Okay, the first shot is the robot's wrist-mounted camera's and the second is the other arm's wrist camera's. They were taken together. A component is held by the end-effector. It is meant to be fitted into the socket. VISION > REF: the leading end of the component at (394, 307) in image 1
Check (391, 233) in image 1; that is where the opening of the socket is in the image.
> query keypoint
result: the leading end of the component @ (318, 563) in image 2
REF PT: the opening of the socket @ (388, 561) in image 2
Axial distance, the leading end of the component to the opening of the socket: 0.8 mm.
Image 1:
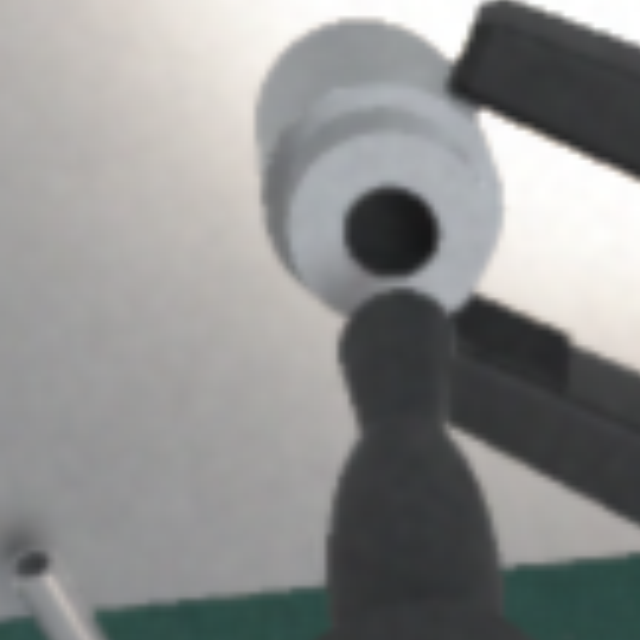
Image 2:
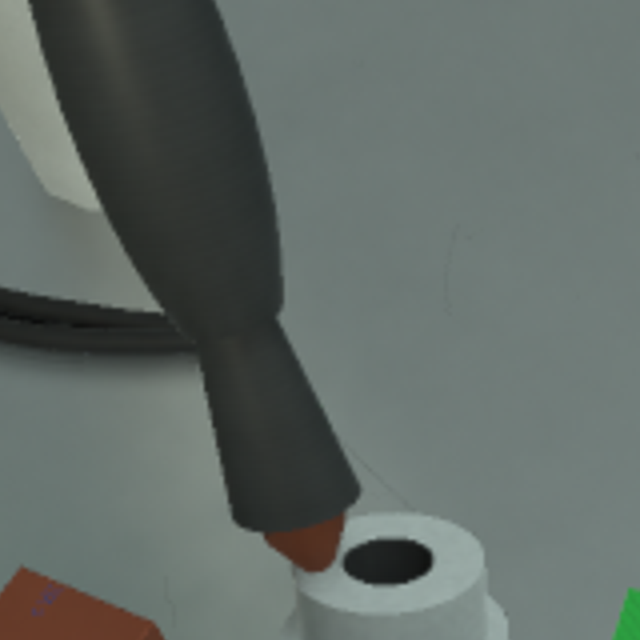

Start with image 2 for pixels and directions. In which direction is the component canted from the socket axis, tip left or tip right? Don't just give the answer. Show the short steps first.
Tip at (318, 563)
30 mm back along its center line: (158, 109)
If it were straight, that would be at (260, 96)
The difference has a component of 103.1 px left
At about 18.58 px/mm, that's 103.1 / 18.58 = 5.5 mm
Its rear end leans asin(5.5 / 30) = 11° that way, so its tip points right
Final answer: Right

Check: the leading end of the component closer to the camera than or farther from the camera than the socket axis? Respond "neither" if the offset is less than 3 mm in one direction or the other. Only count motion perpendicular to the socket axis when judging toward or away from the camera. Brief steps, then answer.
Image 2: tip at (318, 563), socket at (388, 561)
Image 1: tip at (394, 307), socket at (391, 233)
Let g be the gap along the axis, d the offset away from image 2's camera, and s the offset to the right in image 2
s ≈ -4.7 mm
In image 2 it looks 0.2 mm out along the axis: 0.86 g + 0.52 d + 0.01 s = 0.2
In image 1 it looks -0.9 mm across the axis (right is positive): -0.93 d + 0.37 s = -0.9
Solving: g = 0.8 mm, d = -0.9 mm
Final answer: neither

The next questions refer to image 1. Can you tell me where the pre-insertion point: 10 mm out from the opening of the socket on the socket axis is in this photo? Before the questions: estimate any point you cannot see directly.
(403, 284)

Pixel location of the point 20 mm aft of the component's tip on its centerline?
(407, 478)

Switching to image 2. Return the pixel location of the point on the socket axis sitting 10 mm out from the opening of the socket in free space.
(376, 428)

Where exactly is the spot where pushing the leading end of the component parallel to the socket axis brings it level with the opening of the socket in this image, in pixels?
(319, 573)

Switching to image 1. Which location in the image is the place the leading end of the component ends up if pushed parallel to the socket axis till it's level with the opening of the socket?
(393, 303)
